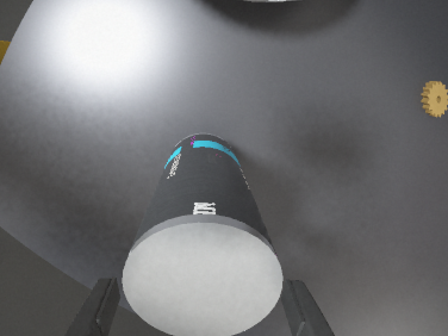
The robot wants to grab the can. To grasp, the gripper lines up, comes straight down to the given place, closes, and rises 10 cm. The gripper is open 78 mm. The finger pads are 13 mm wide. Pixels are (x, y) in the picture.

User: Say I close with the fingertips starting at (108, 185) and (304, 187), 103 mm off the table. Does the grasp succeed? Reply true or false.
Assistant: false
